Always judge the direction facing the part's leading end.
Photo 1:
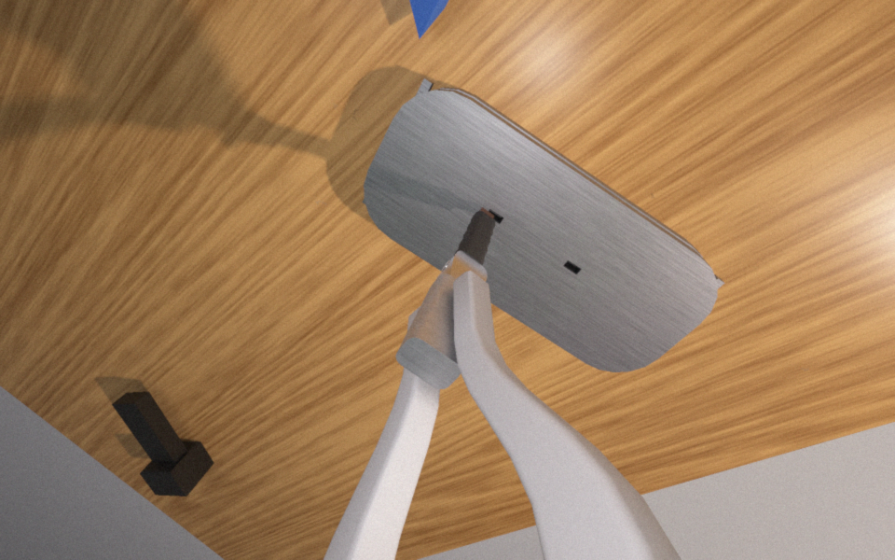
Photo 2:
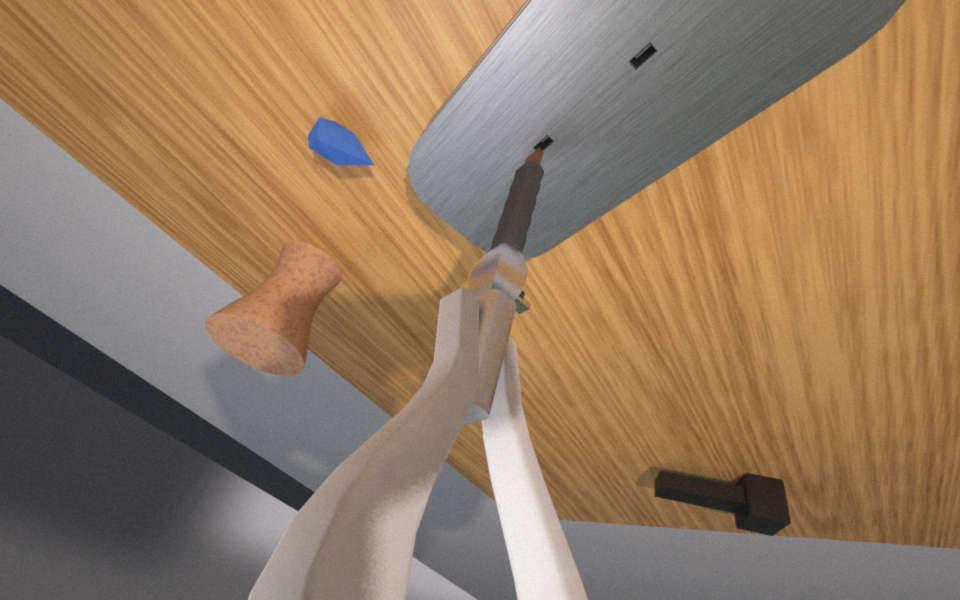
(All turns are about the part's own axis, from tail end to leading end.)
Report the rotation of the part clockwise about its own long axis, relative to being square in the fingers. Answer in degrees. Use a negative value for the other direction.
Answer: 12
